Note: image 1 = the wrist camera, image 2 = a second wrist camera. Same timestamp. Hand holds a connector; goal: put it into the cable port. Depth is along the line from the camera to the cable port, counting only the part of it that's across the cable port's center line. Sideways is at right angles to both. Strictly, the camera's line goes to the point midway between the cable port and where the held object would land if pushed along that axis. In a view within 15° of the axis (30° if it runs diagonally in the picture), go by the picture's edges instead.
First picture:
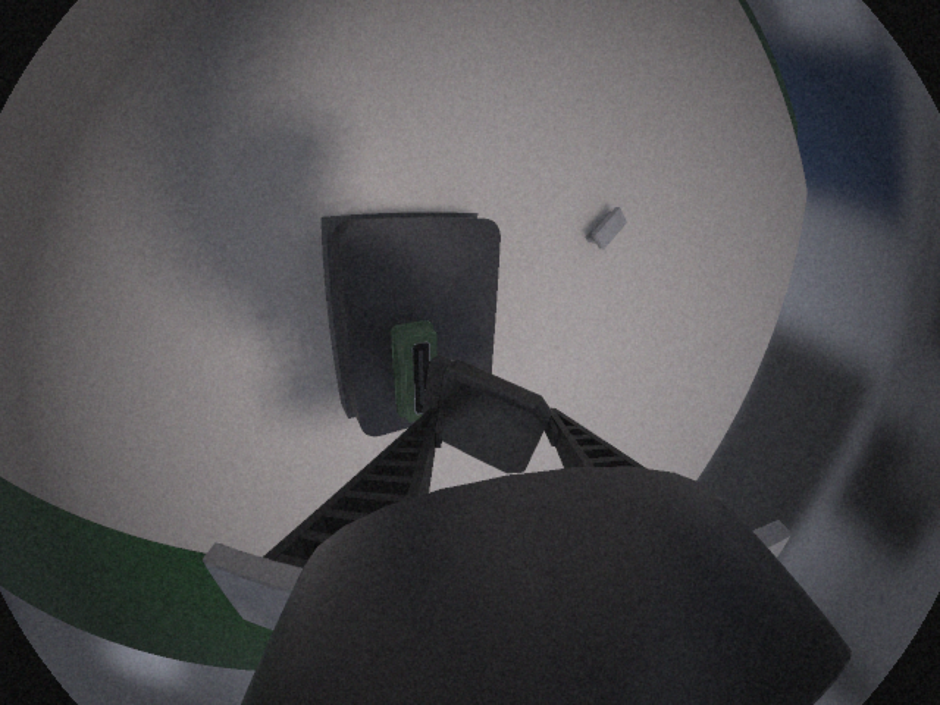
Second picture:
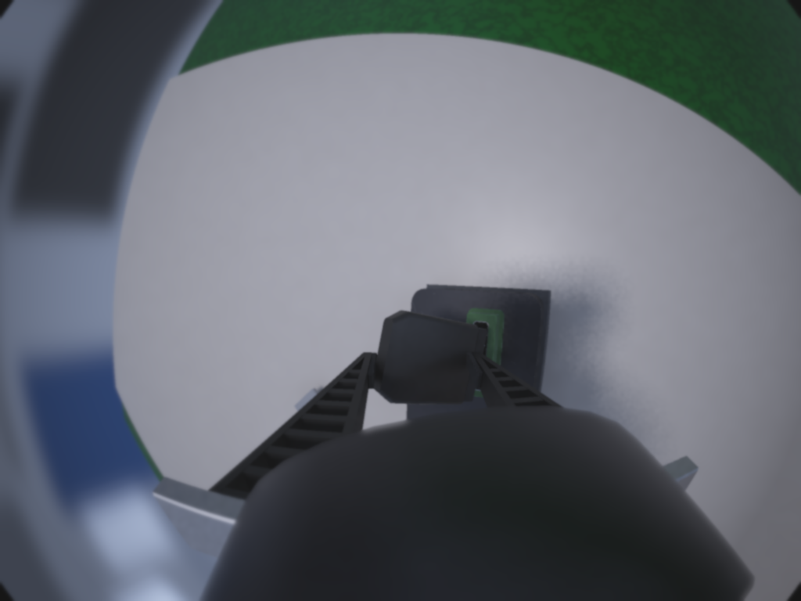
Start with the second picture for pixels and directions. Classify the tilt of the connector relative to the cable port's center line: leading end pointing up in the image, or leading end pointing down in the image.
Down
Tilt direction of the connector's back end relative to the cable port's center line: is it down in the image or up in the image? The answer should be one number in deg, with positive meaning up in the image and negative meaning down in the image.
12.2
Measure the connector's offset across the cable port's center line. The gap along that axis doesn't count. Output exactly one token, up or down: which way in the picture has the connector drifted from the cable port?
down
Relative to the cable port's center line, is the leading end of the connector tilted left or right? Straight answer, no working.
Right
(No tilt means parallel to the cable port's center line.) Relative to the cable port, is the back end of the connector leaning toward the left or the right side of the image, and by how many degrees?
Toward the left side, 31.8 degrees
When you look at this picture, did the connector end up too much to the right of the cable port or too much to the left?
right
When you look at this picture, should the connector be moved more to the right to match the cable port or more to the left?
left
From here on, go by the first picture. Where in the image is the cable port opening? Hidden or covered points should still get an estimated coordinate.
[422, 380]
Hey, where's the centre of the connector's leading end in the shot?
[428, 392]
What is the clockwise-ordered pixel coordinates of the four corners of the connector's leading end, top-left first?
[429, 360], [439, 353], [428, 418], [419, 426]
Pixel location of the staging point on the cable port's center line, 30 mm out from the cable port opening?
[454, 414]
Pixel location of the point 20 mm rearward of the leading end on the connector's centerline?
[471, 412]
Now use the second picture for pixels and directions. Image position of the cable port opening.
[478, 356]
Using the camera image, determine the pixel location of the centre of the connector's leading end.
[475, 365]
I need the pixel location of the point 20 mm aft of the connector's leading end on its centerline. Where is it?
[442, 361]
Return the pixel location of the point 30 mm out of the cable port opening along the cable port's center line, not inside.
[458, 370]
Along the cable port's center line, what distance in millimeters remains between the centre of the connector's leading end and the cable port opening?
12 mm
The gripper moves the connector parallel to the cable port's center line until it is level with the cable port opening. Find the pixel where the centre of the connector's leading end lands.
[483, 359]
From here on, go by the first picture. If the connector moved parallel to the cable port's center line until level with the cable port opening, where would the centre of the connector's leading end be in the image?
[416, 378]
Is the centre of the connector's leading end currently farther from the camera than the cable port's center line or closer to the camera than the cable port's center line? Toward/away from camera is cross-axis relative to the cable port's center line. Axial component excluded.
Closer
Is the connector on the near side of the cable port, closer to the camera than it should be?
Yes
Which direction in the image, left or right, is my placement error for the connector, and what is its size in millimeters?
Left, 1 mm
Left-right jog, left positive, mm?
-1 mm
